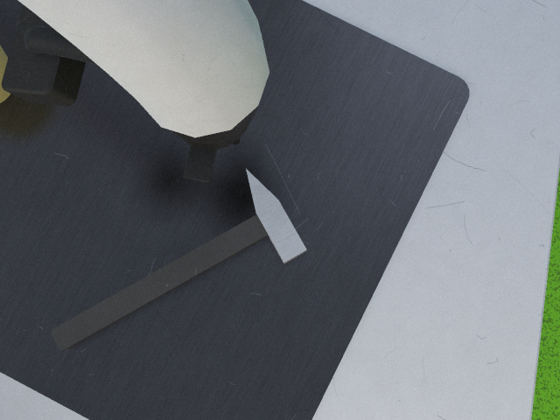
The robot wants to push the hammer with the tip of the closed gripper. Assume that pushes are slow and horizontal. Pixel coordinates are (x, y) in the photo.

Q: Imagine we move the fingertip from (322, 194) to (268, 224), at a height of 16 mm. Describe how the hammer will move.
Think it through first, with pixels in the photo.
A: In the photo, it goes mostly left.
The center of mass is at (260, 229).
The push's line passes through the center of mass.
Pushing left, through the center of mass, slides it with almost no turn.
Answer: It slides along with almost no turn.
